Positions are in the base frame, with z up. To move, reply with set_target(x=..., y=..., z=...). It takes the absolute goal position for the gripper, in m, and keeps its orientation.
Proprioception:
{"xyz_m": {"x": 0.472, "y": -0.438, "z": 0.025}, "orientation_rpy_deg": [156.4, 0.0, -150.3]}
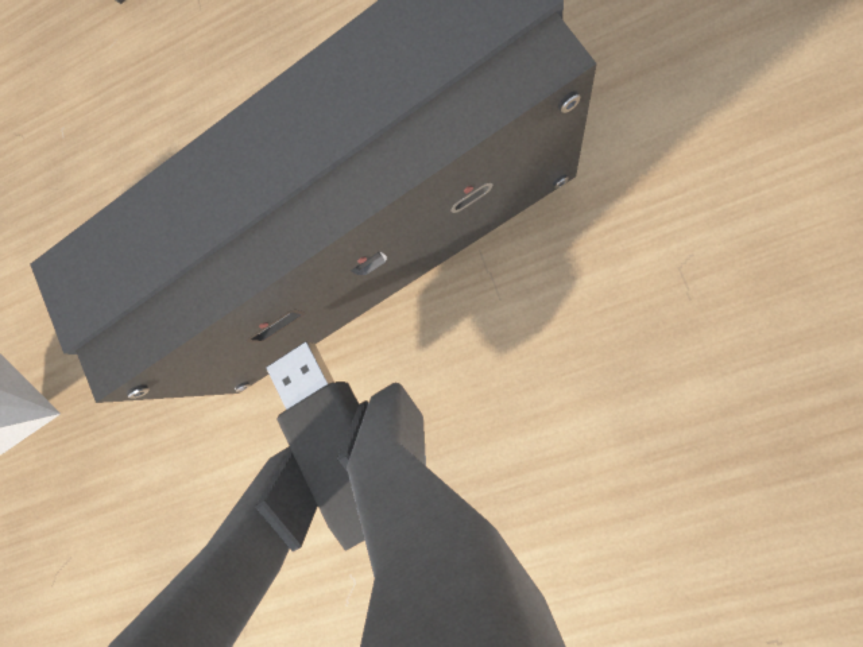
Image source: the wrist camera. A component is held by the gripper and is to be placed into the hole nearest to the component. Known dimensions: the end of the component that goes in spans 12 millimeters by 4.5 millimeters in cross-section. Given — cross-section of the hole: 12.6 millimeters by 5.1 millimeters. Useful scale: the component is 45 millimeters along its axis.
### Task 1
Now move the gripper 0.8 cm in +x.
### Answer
set_target(x=0.480, y=-0.438, z=0.025)
